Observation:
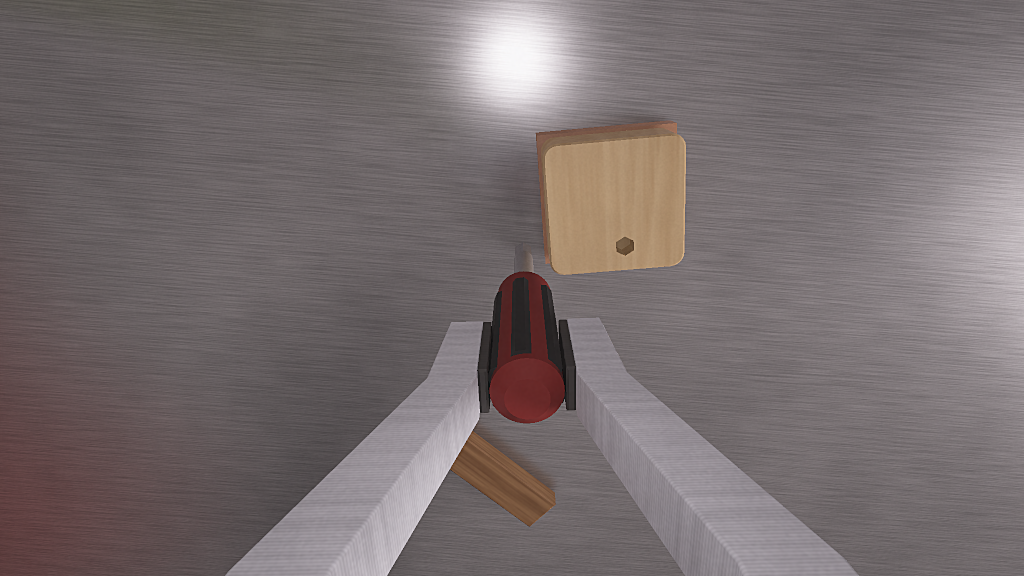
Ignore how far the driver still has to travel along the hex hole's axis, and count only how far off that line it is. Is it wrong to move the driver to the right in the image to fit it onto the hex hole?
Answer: No
